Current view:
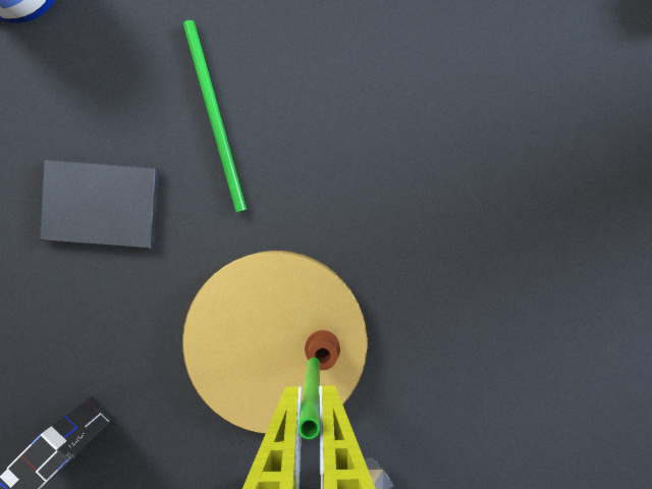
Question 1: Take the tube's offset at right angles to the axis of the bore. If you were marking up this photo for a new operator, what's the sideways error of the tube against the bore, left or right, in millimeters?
Left, 4 mm

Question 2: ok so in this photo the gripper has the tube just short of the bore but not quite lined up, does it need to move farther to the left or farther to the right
farther to the right

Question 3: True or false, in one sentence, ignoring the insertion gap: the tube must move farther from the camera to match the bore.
False, it must not move farther from the camera.

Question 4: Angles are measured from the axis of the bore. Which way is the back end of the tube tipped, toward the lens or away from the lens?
Toward the lens
